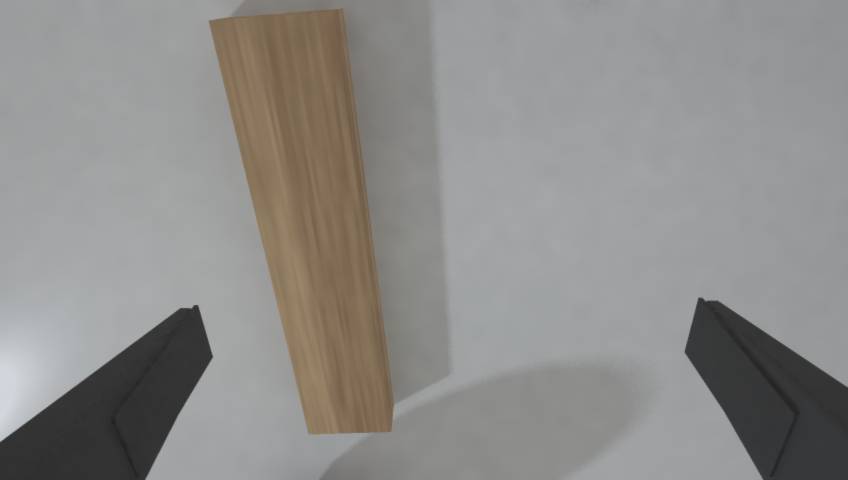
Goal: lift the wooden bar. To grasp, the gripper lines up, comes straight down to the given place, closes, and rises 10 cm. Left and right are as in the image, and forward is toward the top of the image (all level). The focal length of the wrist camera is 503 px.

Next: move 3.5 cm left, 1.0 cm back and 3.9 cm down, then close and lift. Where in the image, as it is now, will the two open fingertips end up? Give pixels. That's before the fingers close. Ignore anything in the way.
(151, 278) and (504, 272)

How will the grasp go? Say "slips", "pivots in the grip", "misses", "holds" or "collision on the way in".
misses
